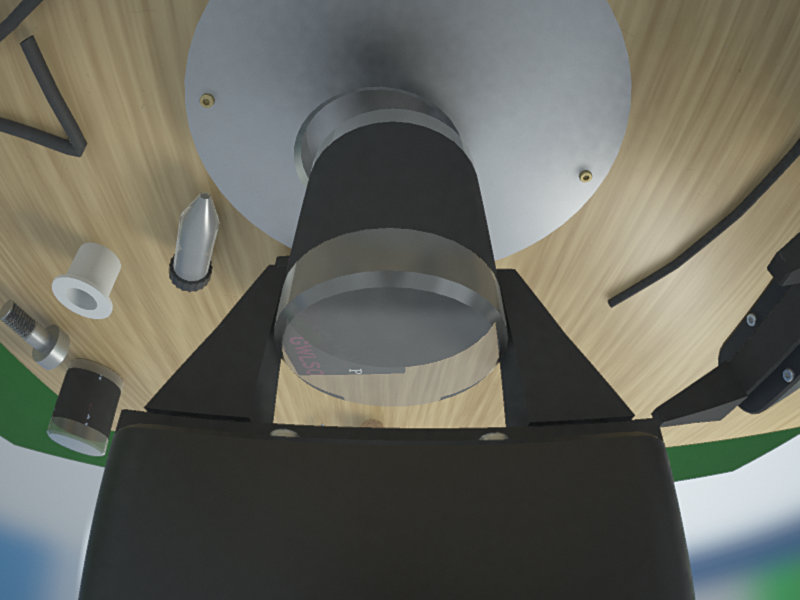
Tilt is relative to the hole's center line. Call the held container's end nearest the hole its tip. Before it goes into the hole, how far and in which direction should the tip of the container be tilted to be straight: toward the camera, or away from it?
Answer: 3° toward the camera

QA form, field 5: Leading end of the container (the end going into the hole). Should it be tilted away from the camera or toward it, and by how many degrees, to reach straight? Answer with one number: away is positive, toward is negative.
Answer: -3°

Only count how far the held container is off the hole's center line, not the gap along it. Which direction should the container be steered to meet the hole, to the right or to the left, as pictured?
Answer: It should be steered to the left.

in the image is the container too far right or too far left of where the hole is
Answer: too far right
